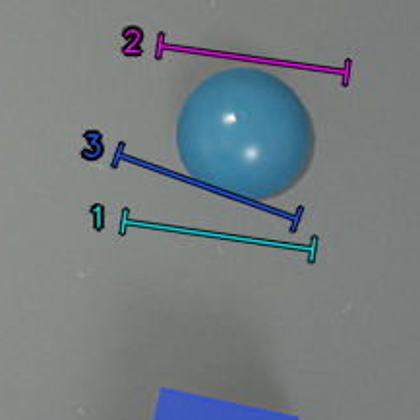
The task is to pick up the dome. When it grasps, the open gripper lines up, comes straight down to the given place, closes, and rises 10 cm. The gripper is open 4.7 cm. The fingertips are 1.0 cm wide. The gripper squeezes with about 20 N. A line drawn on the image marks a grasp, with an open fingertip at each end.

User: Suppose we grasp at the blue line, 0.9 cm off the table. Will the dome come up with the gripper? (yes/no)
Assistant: no
